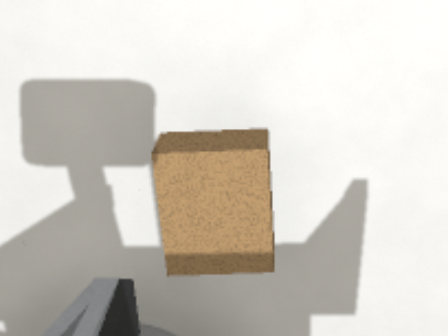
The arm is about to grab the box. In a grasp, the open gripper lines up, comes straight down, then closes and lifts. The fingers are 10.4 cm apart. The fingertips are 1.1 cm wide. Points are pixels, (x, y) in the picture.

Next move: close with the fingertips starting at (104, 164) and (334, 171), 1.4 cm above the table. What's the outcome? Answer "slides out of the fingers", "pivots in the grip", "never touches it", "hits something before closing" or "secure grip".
secure grip
